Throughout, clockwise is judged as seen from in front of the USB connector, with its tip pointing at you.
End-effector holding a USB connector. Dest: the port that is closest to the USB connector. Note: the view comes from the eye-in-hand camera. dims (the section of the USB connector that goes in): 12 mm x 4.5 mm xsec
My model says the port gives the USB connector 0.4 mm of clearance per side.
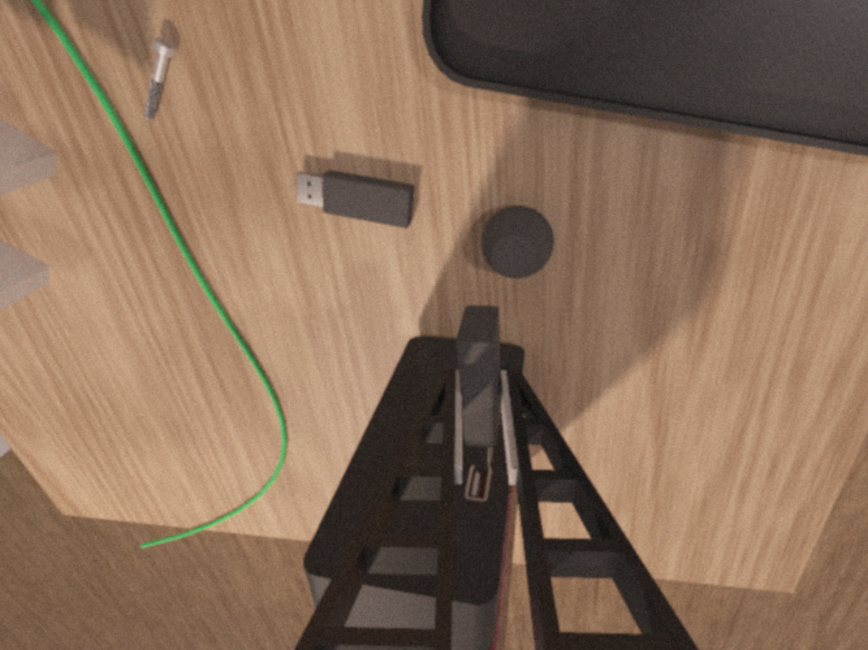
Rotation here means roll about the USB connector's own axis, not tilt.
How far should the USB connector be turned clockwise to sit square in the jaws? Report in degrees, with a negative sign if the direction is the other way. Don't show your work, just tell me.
+8.8
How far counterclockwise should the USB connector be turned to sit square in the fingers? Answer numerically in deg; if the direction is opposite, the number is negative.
-8.8
